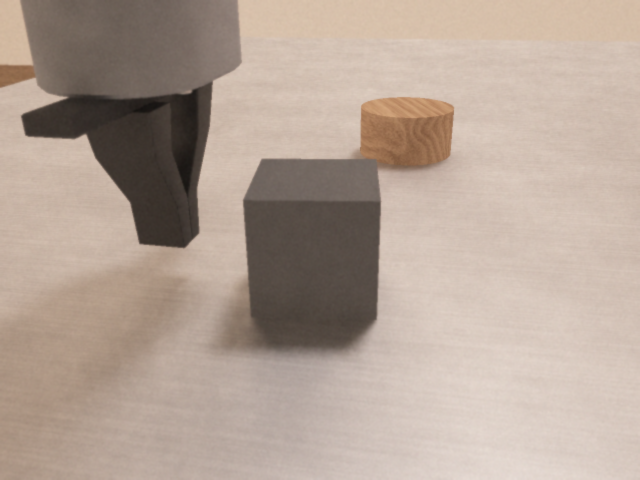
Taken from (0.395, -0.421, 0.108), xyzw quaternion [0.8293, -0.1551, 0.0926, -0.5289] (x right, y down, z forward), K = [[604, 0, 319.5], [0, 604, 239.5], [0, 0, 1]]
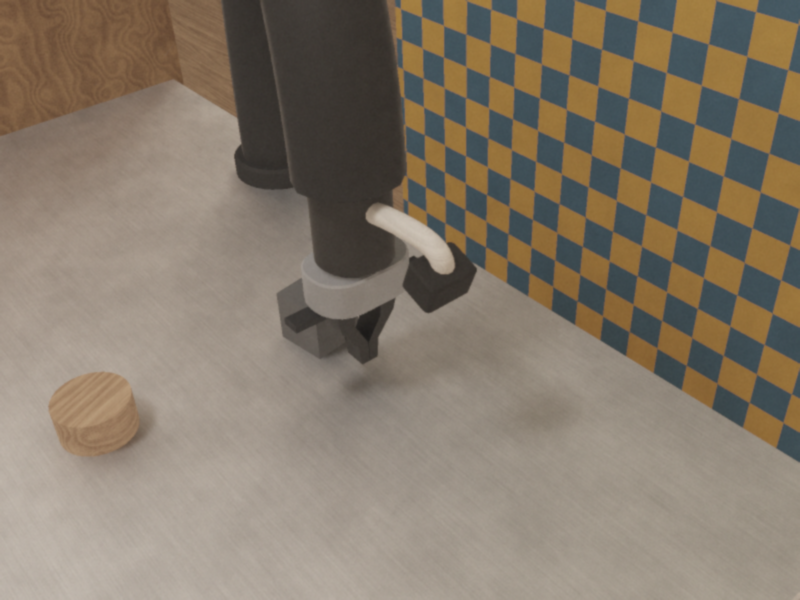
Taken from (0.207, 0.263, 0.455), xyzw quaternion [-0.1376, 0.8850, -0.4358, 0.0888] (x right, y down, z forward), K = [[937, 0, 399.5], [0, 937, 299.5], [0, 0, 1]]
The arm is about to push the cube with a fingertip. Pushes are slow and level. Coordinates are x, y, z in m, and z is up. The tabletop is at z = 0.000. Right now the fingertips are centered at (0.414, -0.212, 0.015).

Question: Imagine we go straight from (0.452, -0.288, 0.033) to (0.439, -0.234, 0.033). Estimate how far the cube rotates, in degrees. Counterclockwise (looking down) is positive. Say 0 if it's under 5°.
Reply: -34
